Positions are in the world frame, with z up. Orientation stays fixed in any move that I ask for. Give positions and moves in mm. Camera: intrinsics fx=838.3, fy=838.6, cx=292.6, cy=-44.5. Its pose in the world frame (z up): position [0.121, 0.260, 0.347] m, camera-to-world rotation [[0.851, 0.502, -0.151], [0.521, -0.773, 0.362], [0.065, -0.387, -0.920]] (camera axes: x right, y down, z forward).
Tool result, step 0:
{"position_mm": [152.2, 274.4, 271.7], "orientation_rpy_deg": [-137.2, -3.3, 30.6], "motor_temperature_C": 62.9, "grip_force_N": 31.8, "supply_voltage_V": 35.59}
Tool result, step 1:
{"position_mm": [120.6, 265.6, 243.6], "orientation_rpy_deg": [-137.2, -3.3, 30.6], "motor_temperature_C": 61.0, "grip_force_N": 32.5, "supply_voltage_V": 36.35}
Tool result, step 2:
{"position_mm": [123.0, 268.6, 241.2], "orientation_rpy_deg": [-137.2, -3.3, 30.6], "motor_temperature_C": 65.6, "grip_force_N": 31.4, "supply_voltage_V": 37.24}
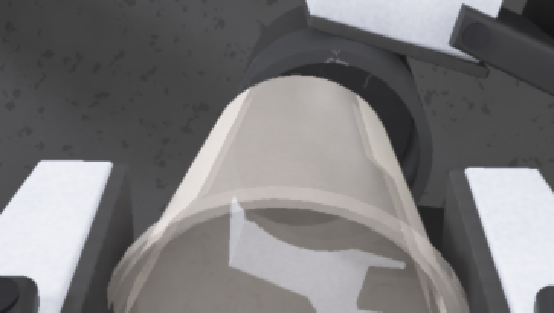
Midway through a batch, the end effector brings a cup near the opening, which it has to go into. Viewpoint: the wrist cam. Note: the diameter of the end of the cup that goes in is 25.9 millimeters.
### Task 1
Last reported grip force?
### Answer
31.4 N
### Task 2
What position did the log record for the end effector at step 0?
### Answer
[152.2, 274.4, 271.7]
